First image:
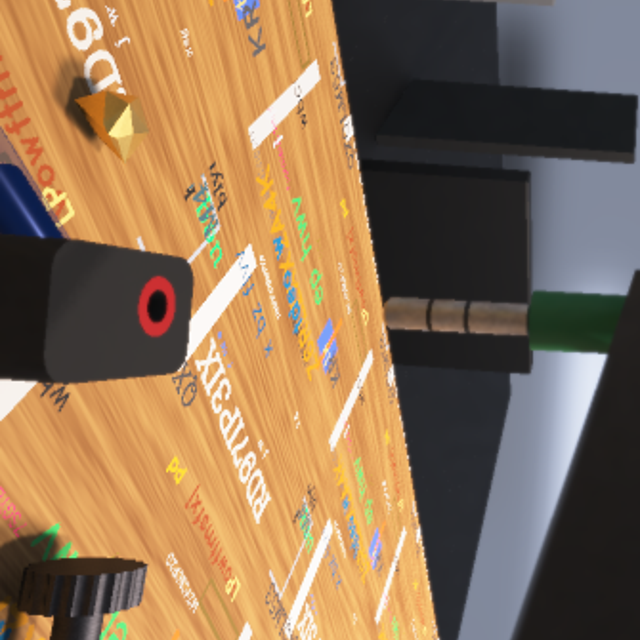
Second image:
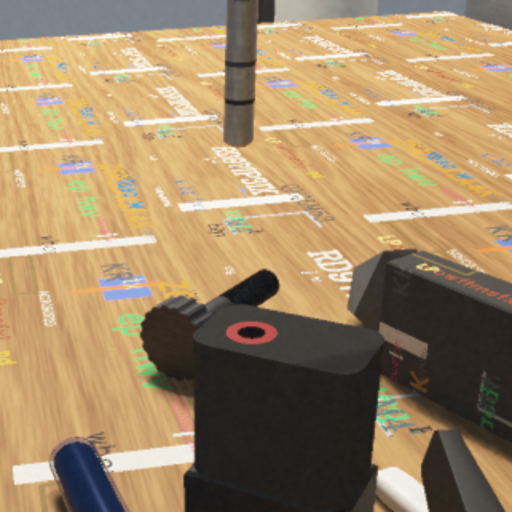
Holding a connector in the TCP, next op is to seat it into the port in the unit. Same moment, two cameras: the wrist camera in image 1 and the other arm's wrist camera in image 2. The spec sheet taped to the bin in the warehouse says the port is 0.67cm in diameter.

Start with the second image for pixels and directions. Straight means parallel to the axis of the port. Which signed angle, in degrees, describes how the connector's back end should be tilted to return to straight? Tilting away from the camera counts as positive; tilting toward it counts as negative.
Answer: +1.6°
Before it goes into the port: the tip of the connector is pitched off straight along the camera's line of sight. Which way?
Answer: Away from the lens
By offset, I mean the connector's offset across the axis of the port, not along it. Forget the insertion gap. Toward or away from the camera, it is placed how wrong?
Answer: Too much toward the camera
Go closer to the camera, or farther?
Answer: Farther.
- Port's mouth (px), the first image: [157, 306]
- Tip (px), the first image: [386, 312]
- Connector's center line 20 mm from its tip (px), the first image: [484, 317]
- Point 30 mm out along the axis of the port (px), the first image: [307, 317]
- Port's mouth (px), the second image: [251, 332]
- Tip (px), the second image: [238, 144]
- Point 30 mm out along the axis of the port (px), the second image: [254, 210]
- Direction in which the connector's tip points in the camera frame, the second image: [0.03, 0.86, 0.51]
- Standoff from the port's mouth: 44.7 mm
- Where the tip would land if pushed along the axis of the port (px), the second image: [234, 333]
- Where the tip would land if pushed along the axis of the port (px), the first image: [168, 296]
